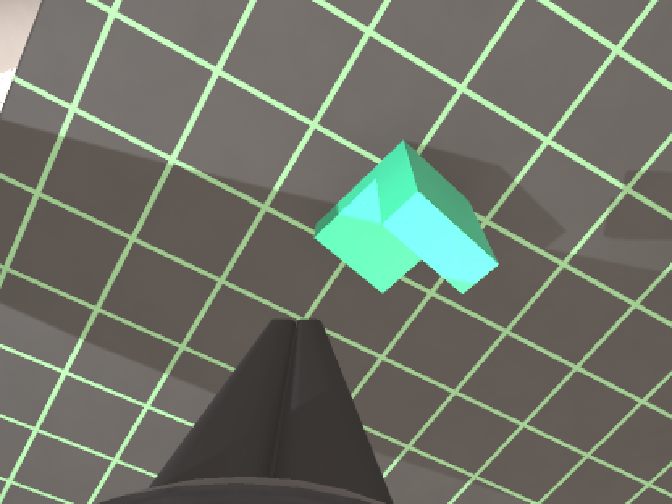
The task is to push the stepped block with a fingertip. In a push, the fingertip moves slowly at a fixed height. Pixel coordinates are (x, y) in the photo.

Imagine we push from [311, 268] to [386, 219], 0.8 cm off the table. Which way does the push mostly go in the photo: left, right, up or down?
right

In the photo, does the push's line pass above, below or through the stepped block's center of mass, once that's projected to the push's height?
Through it

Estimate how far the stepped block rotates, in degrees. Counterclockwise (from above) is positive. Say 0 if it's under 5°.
0
